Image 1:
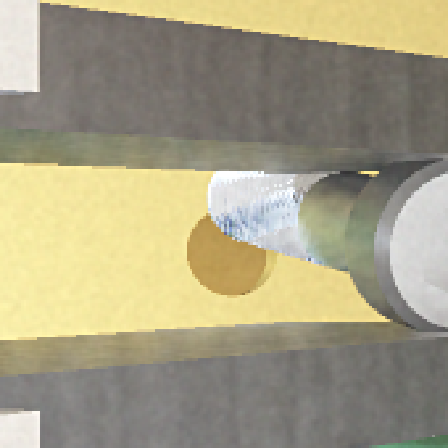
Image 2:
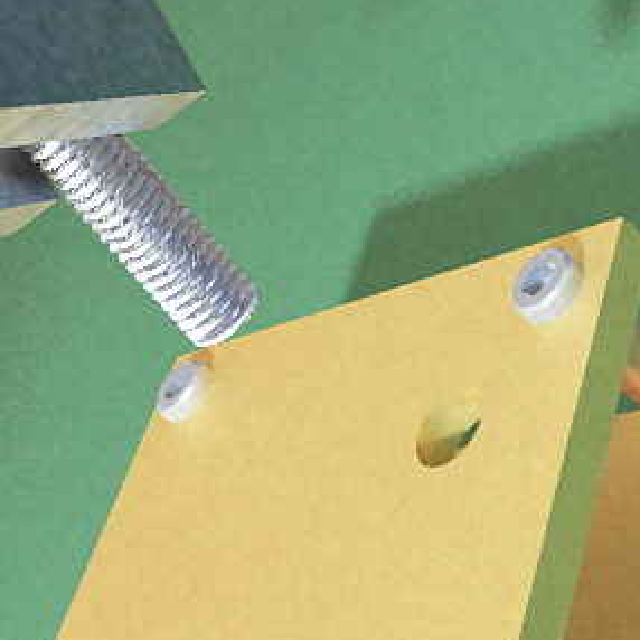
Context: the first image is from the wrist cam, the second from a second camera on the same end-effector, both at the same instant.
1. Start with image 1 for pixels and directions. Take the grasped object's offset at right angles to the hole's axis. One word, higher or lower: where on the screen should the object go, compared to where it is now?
lower

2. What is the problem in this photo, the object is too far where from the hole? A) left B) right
A

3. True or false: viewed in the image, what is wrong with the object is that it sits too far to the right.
False

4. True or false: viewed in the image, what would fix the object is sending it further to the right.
True

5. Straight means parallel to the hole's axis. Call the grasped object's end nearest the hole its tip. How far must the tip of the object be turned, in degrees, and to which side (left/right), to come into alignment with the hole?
5.0 degrees, right

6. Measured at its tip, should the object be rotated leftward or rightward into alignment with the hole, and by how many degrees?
Rightward, 5.0°

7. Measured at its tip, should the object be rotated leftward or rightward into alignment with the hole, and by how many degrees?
Rightward, 5.0°

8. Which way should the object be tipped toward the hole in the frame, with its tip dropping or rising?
dropping

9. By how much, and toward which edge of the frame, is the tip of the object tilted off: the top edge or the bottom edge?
9.3° toward the top edge

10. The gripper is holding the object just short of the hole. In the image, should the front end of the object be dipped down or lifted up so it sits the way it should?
down
